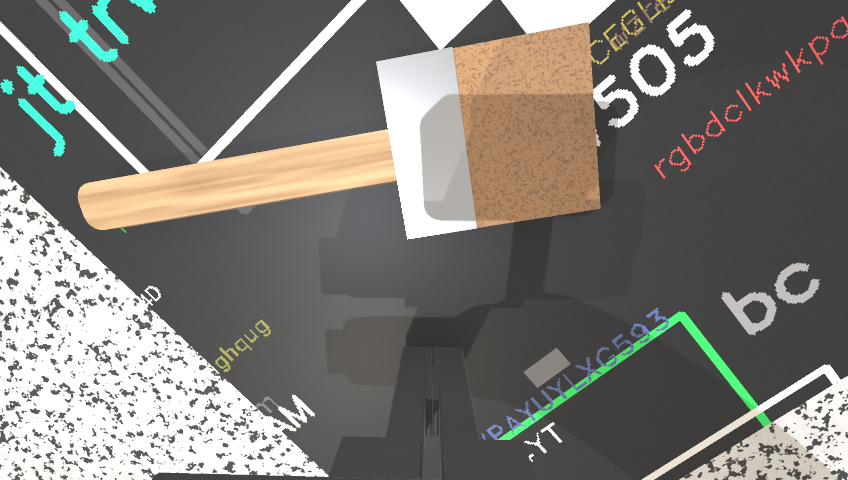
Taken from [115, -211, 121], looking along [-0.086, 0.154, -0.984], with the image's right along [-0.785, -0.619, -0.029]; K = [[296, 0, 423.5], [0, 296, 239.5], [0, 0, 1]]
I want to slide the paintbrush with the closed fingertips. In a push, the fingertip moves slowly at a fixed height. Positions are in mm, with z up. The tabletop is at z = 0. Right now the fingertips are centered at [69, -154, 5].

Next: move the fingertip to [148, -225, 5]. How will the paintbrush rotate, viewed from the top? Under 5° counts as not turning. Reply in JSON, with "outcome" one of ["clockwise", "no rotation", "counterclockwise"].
{"outcome": "no rotation"}

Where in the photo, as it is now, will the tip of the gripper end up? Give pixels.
[387, 103]

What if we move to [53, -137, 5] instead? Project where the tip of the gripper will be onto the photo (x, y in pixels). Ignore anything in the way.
[437, 409]

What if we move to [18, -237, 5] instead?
[662, 288]

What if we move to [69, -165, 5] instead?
[448, 343]
